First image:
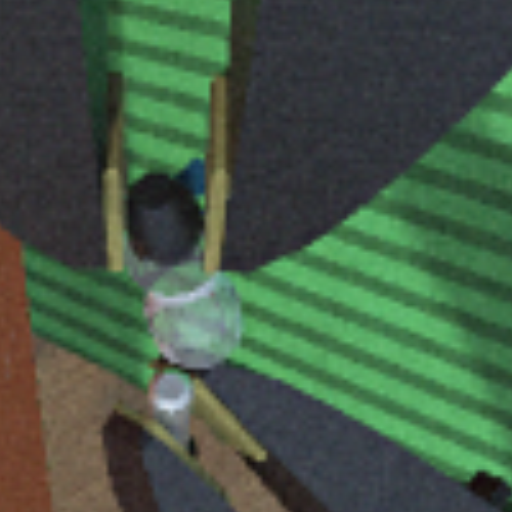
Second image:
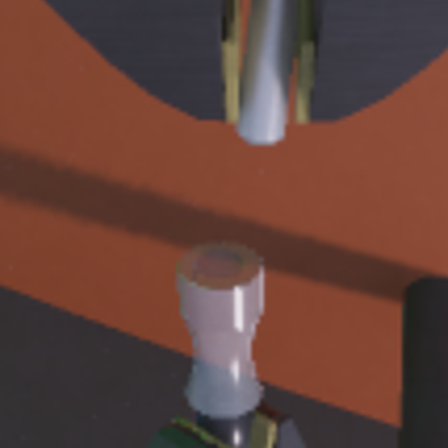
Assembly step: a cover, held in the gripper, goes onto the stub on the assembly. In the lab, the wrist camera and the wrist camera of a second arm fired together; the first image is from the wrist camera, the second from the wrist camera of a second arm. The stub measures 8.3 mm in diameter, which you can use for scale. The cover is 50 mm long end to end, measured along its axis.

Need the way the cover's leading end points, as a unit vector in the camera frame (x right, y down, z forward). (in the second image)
[0.01, -0.88, -0.48]

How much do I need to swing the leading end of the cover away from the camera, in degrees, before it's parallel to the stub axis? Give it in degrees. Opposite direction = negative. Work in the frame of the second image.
6

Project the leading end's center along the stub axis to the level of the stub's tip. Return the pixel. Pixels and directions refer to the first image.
(193, 375)

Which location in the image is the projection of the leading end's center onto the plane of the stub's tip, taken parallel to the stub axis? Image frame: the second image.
(232, 141)

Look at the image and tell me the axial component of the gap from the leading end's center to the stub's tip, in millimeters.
24

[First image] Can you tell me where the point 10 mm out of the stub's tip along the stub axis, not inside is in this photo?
(171, 368)

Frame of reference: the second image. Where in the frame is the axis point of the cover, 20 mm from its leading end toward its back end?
(222, 349)

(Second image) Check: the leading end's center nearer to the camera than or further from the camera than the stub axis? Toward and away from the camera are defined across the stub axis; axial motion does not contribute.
Nearer

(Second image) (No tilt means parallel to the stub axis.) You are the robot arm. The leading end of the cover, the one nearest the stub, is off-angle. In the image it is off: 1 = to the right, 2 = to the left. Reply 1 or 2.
2

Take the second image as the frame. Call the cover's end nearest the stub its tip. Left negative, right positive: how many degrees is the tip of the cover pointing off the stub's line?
-6°

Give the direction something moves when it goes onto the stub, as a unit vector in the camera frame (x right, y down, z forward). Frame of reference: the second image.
[0.11, -0.92, -0.38]

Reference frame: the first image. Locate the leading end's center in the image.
(198, 326)

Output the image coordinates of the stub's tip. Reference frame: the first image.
(170, 387)

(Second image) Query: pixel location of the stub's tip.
(259, 139)

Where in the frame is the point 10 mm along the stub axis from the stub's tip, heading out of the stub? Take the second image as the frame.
(253, 192)

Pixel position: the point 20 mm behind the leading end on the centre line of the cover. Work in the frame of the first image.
(182, 279)

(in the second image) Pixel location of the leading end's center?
(220, 264)
